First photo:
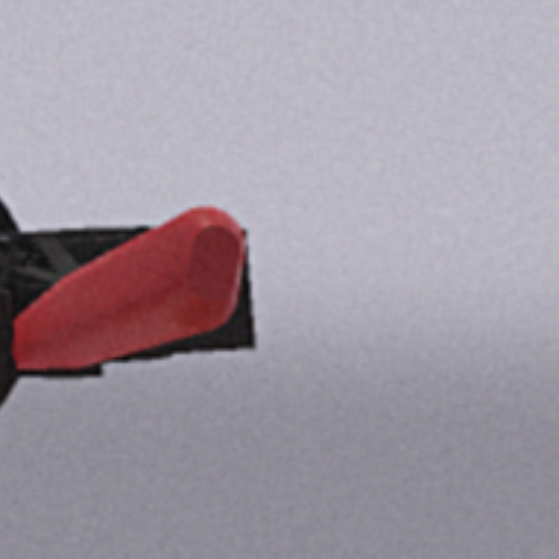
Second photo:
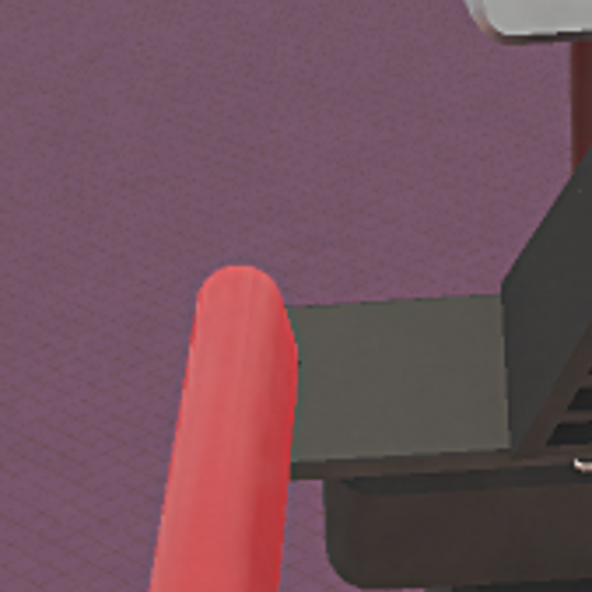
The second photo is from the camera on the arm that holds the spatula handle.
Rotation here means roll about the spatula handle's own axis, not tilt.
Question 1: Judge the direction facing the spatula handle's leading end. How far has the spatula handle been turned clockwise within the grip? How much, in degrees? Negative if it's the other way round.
17
